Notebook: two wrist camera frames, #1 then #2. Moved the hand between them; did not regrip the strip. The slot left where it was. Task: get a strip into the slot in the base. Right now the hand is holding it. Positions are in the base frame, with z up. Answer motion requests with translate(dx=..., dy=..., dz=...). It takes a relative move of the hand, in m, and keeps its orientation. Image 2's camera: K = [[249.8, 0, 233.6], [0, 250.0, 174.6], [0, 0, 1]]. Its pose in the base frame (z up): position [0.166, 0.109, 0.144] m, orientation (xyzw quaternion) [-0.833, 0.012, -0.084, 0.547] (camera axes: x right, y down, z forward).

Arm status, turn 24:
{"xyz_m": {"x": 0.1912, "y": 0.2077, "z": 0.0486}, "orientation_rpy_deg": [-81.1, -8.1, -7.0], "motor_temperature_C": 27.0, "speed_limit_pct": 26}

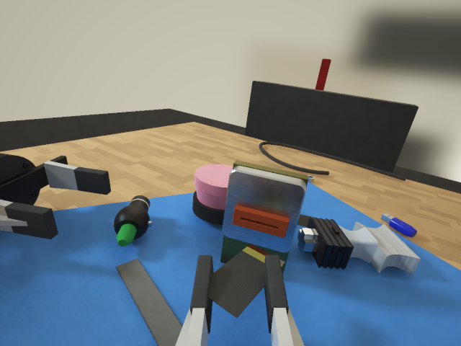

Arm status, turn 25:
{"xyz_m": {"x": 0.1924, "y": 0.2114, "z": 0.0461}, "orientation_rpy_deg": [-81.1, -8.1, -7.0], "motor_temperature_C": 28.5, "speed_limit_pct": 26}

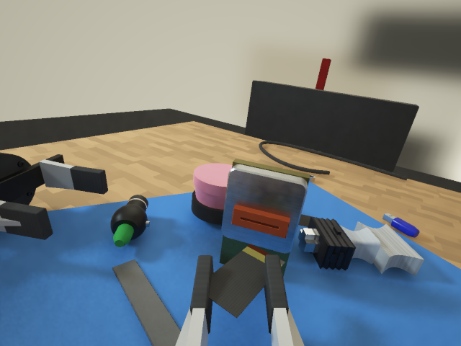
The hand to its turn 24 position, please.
translate(dx=-0.0012, dy=-0.0037, dz=0.0025)
